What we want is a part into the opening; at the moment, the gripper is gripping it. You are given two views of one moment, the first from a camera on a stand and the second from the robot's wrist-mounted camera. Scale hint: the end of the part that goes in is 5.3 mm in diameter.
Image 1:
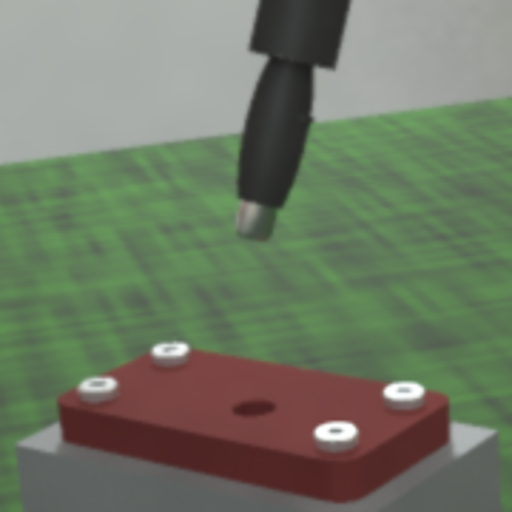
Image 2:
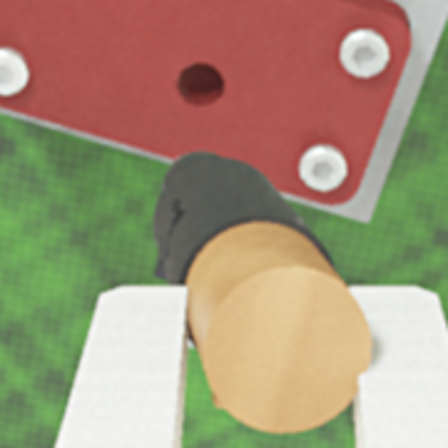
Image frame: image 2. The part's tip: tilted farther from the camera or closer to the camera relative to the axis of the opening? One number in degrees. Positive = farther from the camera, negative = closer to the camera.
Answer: 19

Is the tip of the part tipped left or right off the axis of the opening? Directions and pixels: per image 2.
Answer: Left

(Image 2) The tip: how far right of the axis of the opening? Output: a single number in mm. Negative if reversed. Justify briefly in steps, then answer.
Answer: Tip at x=192, y=173, opening at x=200, y=85
Gap along the axis ≈ 24.8 mm
Pushed straight in, it lands at x=214, y=84
Its miss has a component of 12.8 px right
Scale that way ≈ 7.89 px/mm
Offset = 12.8 / 7.89 = 1.6 mm
So: 1.6

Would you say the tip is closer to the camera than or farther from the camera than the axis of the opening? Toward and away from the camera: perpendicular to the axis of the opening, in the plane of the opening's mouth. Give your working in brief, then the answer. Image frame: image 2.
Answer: Image 2: tip at x=192, y=173, opening at x=200, y=85
Image 1: tip at x=251, y=238, opening at x=253, y=408
Let g be the gap along the axis, d the offset away from image 2's camera, and s the offset to the right in image 2
s ≈ 1.6 mm
In image 2 it looks 9.5 mm out along the axis: 0.41 g + 0.91 d - 0.01 s = 9.5
In image 1 it looks 23.1 mm out along the axis: 0.94 g - 0.29 d - 0.21 s = 23.1
Solving: g = 24.7 mm, d = -0.7 mm
So: Closer

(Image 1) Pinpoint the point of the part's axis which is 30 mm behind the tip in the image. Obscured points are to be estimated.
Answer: x=300, y=21

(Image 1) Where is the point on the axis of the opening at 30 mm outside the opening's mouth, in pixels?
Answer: x=236, y=202

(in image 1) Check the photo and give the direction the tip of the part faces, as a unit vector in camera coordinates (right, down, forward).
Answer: [-0.22, 0.97, 0.14]

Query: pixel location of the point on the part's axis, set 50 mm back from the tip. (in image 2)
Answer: x=259, y=296

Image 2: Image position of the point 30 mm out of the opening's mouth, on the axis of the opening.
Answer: x=170, y=196

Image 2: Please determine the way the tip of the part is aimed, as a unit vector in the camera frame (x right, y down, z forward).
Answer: [-0.15, -0.10, 0.98]

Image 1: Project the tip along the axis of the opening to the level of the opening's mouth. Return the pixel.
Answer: x=265, y=408

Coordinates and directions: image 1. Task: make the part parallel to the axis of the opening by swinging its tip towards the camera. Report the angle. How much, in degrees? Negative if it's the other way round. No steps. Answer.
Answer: -11

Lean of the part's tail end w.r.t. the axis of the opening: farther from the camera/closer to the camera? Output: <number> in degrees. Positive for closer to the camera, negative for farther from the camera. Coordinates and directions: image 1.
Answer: -11
